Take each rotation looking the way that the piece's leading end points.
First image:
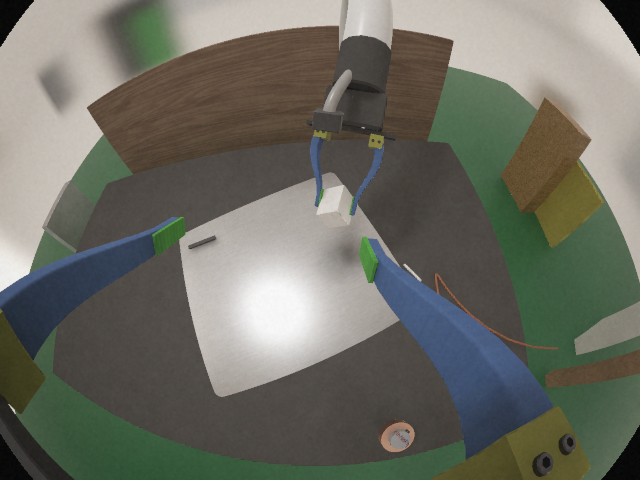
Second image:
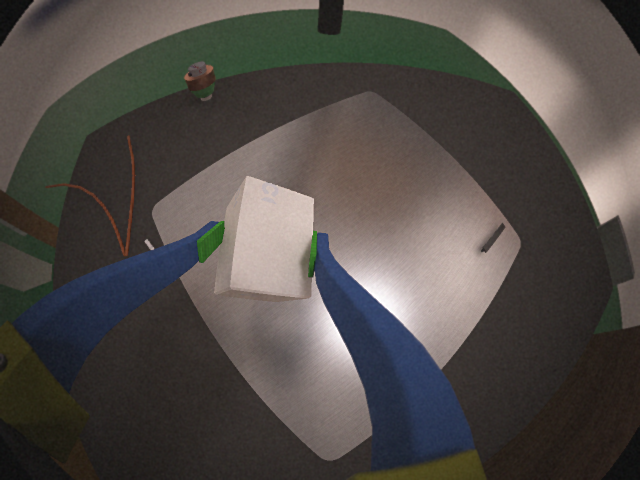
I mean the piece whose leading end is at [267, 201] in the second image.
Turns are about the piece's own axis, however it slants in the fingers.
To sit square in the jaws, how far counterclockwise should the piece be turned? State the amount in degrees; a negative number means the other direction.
31
